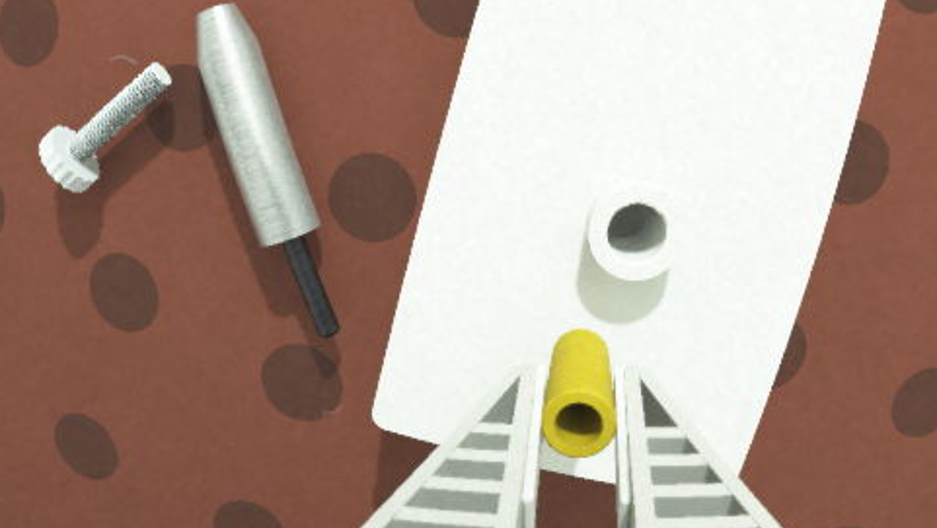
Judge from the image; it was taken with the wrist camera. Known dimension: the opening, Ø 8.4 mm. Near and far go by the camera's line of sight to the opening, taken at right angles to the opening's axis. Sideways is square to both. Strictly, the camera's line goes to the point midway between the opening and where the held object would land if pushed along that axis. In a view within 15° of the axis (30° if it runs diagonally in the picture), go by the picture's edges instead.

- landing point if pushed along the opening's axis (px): (580, 354)
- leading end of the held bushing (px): (580, 355)
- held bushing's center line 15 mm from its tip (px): (579, 386)
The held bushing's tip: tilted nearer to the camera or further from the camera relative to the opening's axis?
further
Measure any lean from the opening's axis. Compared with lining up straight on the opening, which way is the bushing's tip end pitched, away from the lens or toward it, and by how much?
Away from the lens, 7.3°
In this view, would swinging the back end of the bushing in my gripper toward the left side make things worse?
Yes
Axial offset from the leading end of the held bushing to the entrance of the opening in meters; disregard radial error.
Can't tell exactly when looking along the axis: roughly 0.0000 to 0.0090 m. A look from the side would settle it.
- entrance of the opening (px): (637, 233)
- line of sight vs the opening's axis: 14.9°
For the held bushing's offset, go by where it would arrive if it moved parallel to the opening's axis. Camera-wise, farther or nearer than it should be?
Farther
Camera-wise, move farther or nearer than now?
Nearer
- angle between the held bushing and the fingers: 17.3°
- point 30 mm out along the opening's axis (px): (680, 295)
